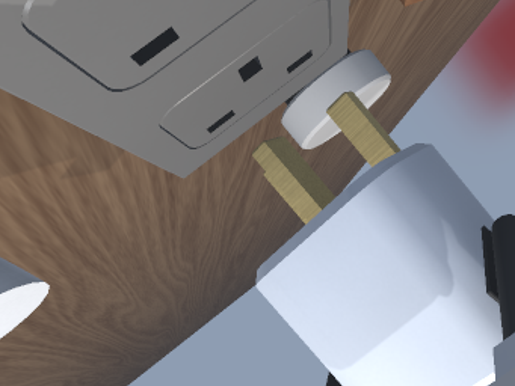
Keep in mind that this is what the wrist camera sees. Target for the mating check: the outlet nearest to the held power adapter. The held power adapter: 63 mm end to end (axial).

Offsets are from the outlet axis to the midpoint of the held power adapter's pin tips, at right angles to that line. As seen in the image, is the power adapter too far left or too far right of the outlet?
Too far left
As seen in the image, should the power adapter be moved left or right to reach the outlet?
Right
